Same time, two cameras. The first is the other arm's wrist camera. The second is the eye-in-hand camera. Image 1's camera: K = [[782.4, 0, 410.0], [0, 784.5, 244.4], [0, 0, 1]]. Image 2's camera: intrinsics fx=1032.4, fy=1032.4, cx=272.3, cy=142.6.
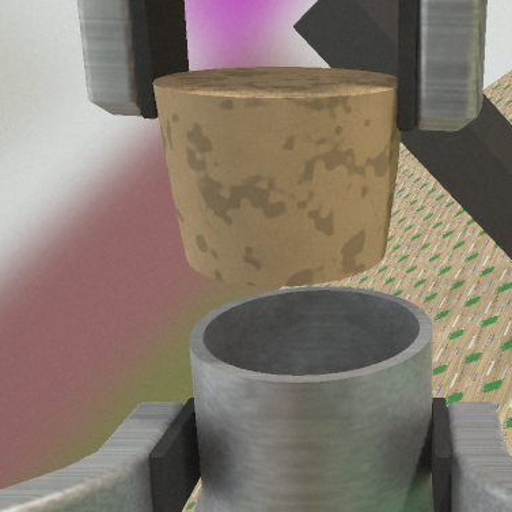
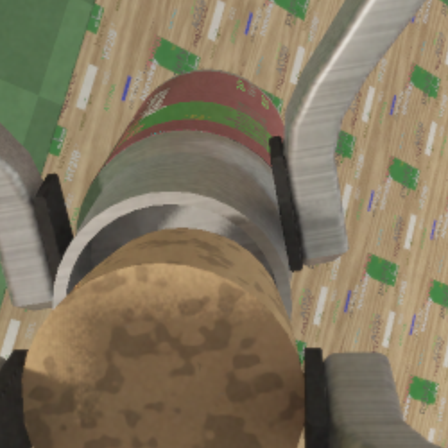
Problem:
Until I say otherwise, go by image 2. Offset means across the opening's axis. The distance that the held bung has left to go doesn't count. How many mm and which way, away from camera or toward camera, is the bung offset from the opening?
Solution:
2.6 mm toward the camera.

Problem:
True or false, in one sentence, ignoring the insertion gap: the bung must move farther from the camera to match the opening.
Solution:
True, it must move farther from the camera.

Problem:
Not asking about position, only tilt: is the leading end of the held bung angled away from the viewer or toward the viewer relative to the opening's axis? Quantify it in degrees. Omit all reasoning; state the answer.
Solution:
away, 1 degree

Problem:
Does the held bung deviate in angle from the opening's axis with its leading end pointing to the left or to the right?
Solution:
right

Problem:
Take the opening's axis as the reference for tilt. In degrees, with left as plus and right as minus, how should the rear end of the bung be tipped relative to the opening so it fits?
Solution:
-2°

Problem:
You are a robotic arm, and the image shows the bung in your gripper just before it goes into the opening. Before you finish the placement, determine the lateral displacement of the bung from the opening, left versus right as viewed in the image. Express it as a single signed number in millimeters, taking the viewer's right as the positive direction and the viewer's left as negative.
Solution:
+2.0 mm

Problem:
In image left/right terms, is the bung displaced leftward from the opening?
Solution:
No

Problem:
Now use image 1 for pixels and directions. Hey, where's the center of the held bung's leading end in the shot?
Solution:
(287, 250)

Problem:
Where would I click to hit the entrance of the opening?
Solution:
(312, 327)

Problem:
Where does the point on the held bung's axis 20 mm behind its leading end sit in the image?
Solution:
(283, 106)

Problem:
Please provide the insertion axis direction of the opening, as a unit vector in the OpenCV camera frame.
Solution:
[0.00, 0.96, 0.29]

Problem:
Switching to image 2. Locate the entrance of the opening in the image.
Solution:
(172, 306)

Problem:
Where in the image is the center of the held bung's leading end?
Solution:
(183, 325)

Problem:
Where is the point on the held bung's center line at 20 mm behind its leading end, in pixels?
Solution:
(166, 388)

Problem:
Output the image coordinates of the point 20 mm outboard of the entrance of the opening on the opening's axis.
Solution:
(159, 364)

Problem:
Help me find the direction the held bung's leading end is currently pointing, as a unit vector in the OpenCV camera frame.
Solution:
[0.01, -0.19, 0.98]

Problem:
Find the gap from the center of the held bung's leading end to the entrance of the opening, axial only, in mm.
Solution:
12.3 mm

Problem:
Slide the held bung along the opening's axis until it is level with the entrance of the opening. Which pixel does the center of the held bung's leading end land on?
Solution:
(189, 293)

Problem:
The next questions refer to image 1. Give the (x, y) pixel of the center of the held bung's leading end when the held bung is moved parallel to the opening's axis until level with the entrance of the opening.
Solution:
(291, 331)
